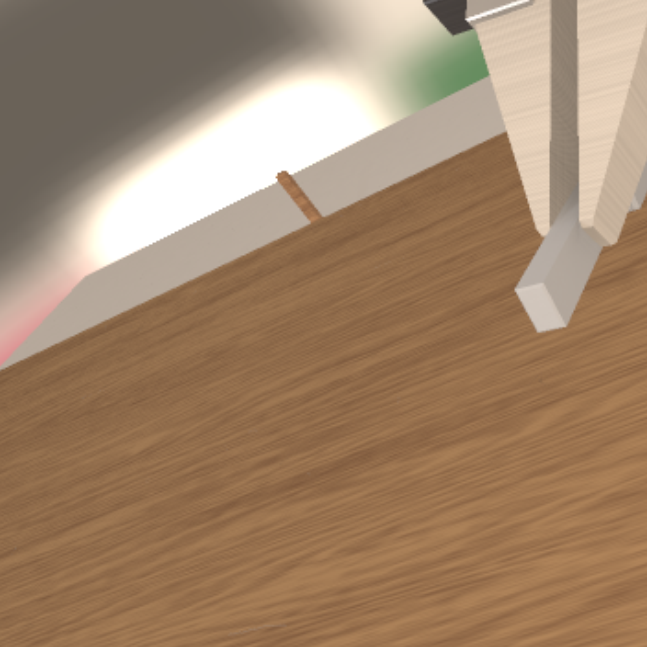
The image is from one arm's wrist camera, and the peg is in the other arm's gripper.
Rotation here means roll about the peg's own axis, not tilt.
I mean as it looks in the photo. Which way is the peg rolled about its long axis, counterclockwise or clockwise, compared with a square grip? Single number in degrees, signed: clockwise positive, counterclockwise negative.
-4

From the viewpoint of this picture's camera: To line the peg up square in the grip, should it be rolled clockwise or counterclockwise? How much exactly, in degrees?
4° clockwise

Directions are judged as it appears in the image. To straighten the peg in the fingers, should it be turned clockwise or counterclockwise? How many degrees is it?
4° clockwise
